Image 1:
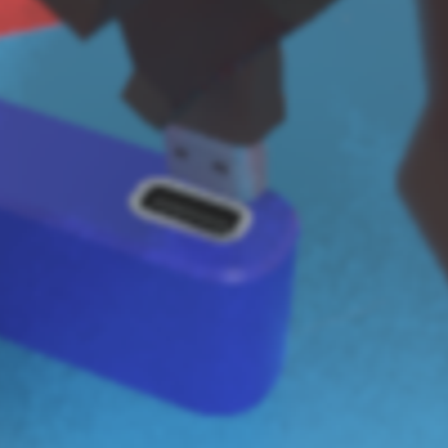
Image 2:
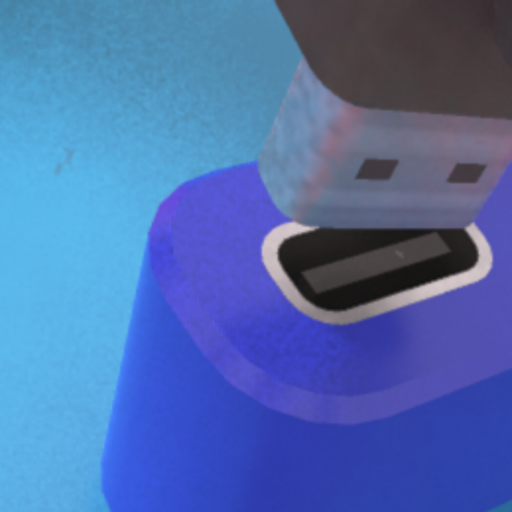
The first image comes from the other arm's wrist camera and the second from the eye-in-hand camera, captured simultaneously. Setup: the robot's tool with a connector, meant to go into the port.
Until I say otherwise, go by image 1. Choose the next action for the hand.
Swing the connector's top 7° right and 3° closer to the camera, pivoting on its tip. Roll it 11° counterclockwise, as seen from its top. Shift the connector 4 mm left and 1 mm farther from the camera. Then guide it straight in.
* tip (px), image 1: (217, 178)
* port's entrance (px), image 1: (190, 209)
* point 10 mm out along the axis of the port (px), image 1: (192, 157)
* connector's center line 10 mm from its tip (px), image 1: (212, 121)
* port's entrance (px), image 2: (382, 254)
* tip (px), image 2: (369, 193)
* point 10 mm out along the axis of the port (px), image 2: (425, 153)
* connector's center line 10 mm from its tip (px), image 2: (433, 73)
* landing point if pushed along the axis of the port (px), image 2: (339, 269)
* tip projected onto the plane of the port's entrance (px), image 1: (214, 217)

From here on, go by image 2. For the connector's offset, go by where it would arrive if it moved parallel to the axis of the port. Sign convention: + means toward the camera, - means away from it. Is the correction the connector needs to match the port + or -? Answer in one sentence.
The correction is -.

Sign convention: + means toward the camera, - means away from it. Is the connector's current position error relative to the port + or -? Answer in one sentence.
The error is +.

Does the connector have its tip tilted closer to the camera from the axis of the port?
yes

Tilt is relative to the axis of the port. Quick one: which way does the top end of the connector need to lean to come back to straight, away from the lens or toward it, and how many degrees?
Toward the lens, 6°
